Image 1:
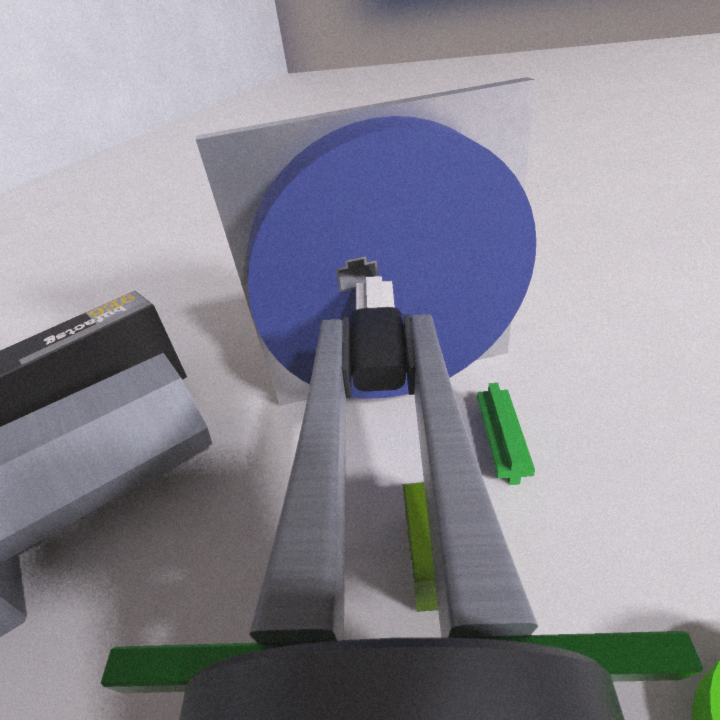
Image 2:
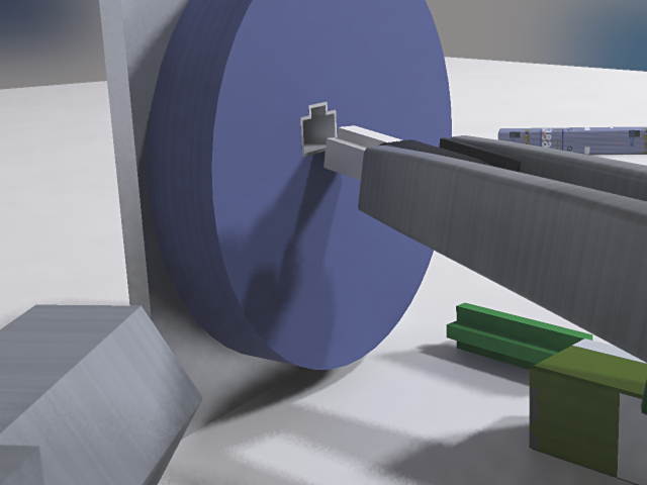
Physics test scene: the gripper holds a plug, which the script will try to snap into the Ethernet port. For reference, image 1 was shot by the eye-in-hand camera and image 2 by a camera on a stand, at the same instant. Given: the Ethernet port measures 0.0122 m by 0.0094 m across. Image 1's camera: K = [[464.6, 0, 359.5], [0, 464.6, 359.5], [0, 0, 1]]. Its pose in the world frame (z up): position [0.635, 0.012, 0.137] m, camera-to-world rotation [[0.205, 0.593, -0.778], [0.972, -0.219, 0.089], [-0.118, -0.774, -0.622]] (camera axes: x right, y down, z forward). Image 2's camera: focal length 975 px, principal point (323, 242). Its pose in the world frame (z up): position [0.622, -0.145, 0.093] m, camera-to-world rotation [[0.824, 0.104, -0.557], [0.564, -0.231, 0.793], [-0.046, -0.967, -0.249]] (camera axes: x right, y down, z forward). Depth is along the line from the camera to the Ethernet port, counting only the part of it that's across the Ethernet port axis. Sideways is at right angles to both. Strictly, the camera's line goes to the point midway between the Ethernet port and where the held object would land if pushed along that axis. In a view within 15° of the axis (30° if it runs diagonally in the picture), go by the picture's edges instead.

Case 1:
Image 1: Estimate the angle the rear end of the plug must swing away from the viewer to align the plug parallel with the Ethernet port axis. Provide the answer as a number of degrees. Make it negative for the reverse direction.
-5
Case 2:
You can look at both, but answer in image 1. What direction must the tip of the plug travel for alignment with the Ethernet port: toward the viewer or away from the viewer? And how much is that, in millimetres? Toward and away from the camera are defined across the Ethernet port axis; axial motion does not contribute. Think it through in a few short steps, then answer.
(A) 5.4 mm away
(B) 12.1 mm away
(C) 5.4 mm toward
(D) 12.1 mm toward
Image 1: tip at (374, 289), Ethernet port at (357, 276)
Image 2: tip at (343, 150), Ethernet port at (319, 133)
Let g be the gap along the axis, d the offset away from image 1's camera, and s the offset to the right in image 1
s ≈ 3.1 mm
In image 1 it looks 6.2 mm out along the axis: 0.49 g + 0.87 d - 0.02 s = 6.2
In image 2 it looks 5.5 mm out along the axis: 0.82 g + 0.24 d + 0.51 s = 5.5
Solving: g = 3.2 mm, d = 5.4 mm
Answer: C
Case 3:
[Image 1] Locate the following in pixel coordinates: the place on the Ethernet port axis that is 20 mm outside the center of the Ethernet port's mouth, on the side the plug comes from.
(371, 307)
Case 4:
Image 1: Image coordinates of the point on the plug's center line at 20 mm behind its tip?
(376, 331)
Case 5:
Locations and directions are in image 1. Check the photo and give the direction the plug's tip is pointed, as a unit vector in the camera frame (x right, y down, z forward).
[-0.01, -0.73, 0.68]
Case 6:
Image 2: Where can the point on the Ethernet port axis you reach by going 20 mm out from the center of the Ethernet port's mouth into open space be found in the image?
(397, 136)
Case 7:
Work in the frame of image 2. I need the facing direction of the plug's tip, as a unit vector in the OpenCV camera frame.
[-0.68, -0.29, 0.67]
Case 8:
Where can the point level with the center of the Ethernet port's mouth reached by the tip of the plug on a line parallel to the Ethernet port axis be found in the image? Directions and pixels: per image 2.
(331, 149)
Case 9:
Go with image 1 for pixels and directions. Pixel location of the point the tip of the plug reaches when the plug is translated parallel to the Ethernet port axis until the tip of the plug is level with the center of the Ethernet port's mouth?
(372, 285)
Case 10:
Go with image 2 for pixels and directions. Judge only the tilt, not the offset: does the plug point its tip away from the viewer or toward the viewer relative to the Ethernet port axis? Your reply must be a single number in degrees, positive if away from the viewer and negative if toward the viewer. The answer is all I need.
+11
